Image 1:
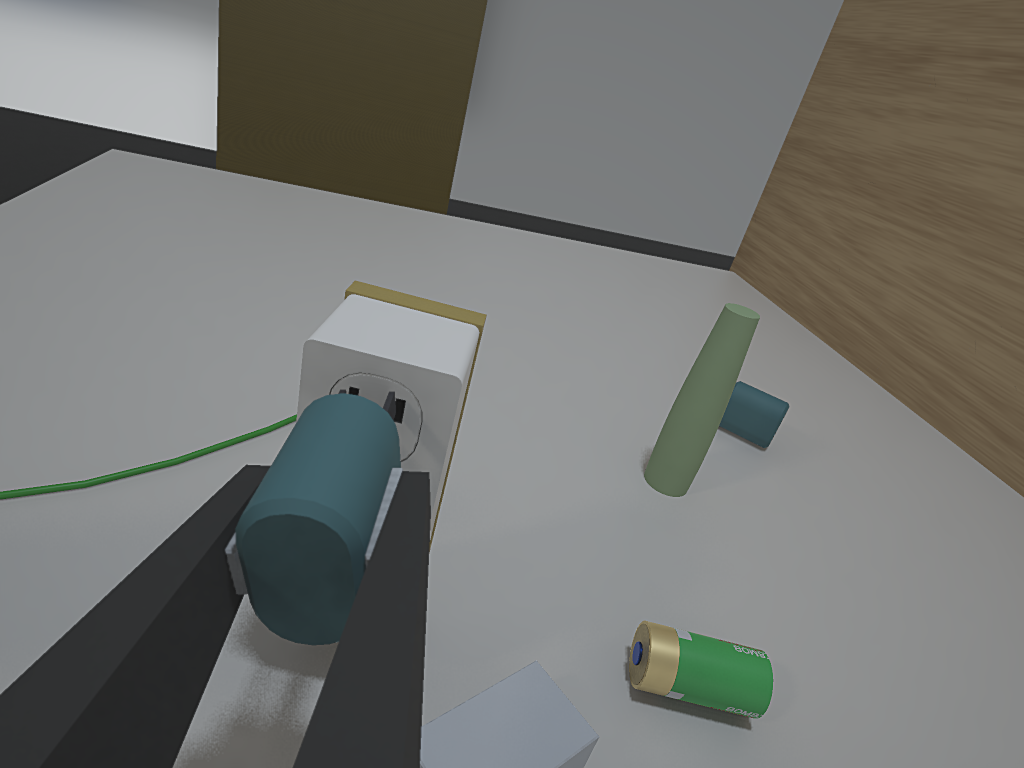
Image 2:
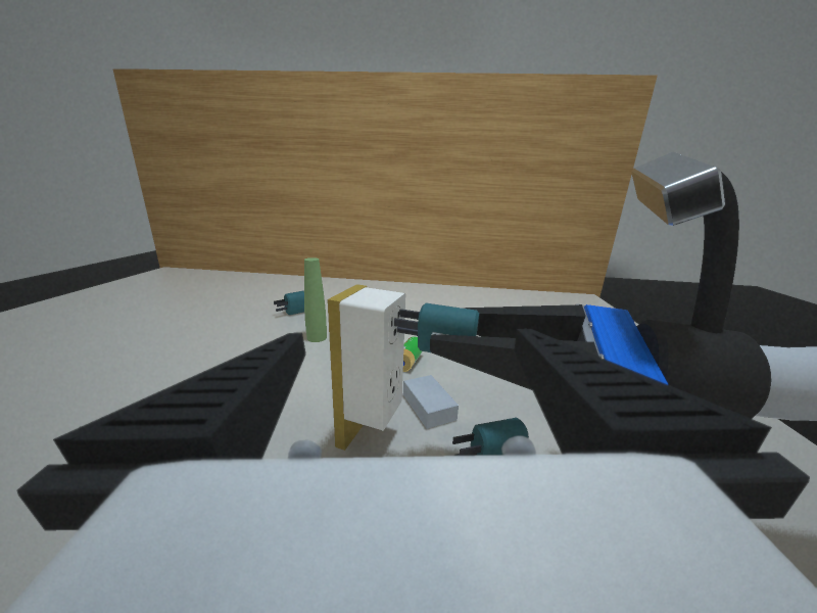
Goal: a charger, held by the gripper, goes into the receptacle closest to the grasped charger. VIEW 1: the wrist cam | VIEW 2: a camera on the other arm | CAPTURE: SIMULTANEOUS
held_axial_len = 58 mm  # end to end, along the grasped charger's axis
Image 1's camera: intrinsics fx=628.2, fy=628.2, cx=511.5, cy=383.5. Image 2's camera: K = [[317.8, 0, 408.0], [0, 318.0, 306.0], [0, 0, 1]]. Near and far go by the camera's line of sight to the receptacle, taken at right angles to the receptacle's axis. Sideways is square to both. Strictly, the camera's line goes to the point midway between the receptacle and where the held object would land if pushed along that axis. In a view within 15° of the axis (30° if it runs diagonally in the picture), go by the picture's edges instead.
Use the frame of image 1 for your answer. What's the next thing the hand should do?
Swing the charger's back end 4 degrees left, pivoting on its tip. Twist it 12 degrees clockwise, as seen from its back end. Move the charger 1.3 mm right and 2.1 mm away from the camera. Then slide it straight in.
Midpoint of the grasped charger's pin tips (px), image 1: [370, 416]
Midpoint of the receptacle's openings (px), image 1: [373, 421]
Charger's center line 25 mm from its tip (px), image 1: [346, 474]
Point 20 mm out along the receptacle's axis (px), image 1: [350, 463]
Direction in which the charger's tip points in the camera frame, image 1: [0.02, -0.49, 0.87]
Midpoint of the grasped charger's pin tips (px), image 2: [397, 322]
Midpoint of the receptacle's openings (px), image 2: [395, 325]
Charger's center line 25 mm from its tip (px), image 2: [429, 328]
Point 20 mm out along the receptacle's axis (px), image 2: [420, 329]
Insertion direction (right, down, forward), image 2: [-0.94, -0.15, 0.31]
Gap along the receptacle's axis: 1.8 mm
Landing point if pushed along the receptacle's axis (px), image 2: [394, 322]
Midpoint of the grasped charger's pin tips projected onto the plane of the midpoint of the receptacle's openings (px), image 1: [372, 413]
